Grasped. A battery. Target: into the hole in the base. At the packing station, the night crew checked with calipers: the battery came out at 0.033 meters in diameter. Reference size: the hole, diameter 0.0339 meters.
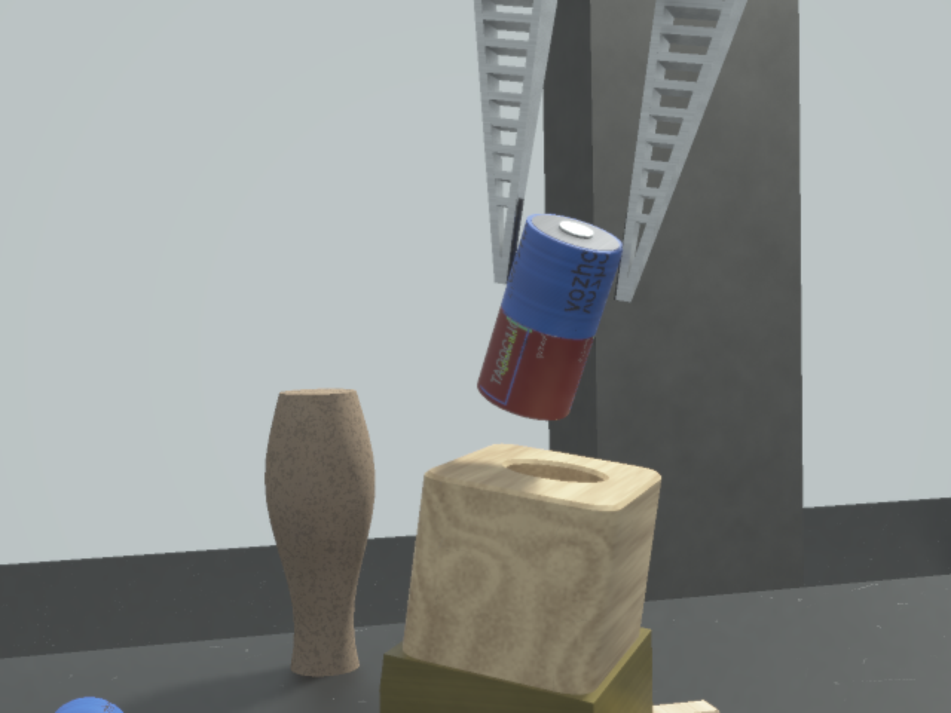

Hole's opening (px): (555, 470)
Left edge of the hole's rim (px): (506, 463)
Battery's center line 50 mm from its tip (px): (565, 263)
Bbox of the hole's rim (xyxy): [506, 459, 604, 481]
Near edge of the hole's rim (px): (555, 479)
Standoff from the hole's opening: 22.8 mm
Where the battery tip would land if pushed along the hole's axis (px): (514, 463)
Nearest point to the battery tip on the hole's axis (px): (564, 404)

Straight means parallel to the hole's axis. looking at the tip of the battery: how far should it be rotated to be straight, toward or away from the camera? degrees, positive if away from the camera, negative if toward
-16°

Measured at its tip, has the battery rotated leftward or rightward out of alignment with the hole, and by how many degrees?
Leftward, 10°

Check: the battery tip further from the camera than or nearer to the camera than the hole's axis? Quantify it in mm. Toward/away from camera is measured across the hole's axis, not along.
Can't tell exactly from this view: somewhere between 7.0 mm nearer and 5.0 mm further. I'd look again from closer, or from another side.
